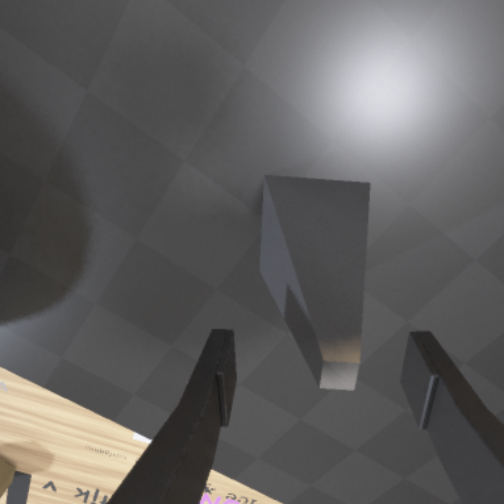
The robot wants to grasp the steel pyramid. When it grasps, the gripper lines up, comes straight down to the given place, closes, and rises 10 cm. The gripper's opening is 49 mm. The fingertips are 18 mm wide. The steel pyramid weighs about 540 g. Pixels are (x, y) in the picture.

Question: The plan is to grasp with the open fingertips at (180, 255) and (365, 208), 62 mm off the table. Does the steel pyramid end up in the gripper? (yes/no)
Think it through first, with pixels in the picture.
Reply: Way in: clear.
Between the pads: nothing. They close 4 mm to the side of it.
Answer: no
